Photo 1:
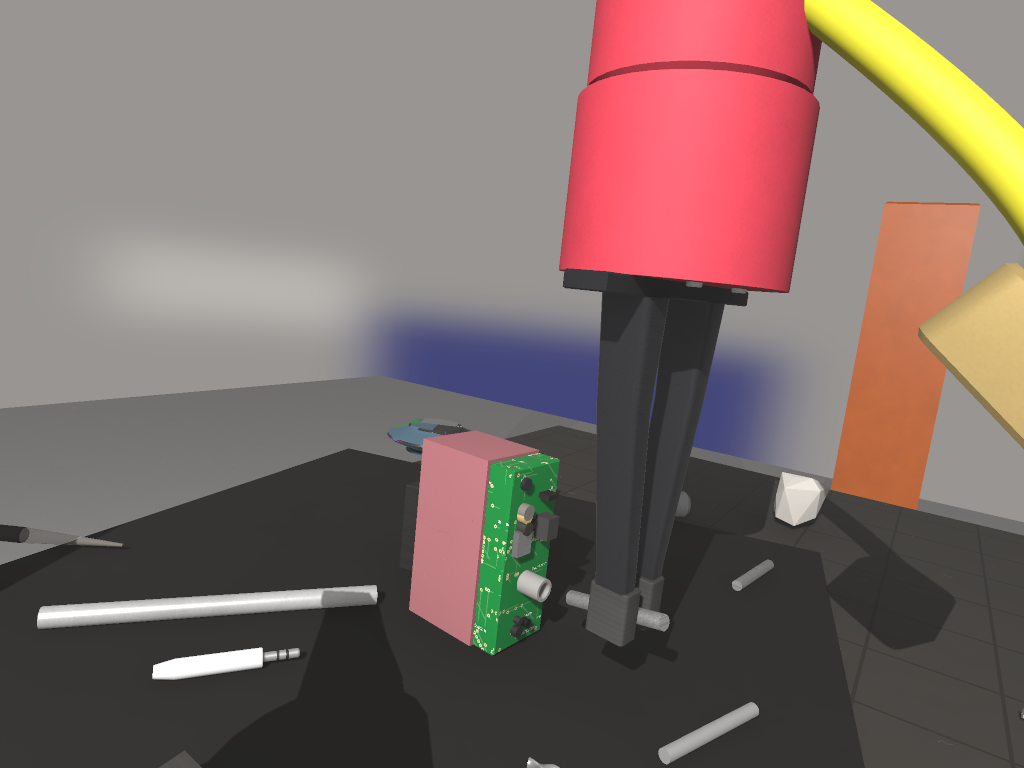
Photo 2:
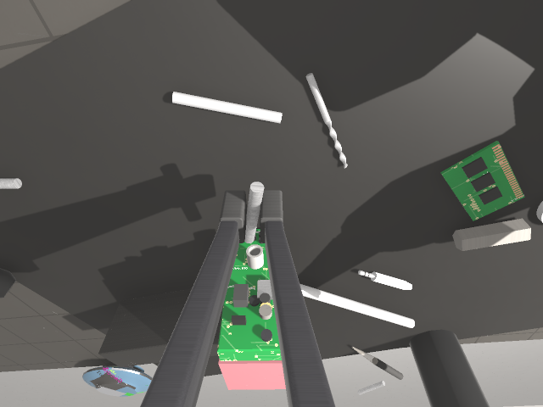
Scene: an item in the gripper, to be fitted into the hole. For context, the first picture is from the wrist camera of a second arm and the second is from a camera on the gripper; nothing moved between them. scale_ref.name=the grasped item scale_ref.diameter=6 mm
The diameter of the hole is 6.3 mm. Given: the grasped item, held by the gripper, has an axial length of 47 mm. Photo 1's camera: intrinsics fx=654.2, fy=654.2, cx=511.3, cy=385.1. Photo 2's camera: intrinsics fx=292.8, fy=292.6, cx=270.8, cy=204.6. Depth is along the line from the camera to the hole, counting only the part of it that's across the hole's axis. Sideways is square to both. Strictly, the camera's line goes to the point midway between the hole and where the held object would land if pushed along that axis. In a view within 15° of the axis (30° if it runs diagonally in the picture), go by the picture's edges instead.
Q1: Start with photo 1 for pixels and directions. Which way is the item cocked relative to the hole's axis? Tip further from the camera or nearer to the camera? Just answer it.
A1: further
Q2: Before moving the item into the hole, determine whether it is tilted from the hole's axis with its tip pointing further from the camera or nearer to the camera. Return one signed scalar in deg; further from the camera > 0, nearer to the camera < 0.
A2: 16
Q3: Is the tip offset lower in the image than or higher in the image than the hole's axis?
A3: higher
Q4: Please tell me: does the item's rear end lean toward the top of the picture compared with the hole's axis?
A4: yes
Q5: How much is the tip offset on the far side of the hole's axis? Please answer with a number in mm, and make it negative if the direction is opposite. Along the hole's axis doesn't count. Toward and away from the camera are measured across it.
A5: 1.4
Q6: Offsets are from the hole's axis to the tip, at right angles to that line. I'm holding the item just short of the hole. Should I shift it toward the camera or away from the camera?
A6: I should shift it toward the camera.
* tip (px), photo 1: (570, 597)
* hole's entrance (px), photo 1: (544, 590)
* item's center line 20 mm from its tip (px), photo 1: (607, 607)
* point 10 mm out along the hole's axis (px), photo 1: (563, 599)
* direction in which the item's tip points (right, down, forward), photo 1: [-0.64, 0.06, 0.77]
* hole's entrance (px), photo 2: (254, 250)
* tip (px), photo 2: (248, 238)
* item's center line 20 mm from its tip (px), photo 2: (251, 220)
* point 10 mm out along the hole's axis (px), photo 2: (253, 239)
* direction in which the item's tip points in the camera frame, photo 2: [-0.14, 0.56, 0.82]
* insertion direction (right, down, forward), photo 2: [0.03, 0.75, 0.66]
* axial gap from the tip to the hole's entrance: 12.0 mm
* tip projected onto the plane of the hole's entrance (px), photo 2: (250, 252)
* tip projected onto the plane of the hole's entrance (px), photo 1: (547, 586)
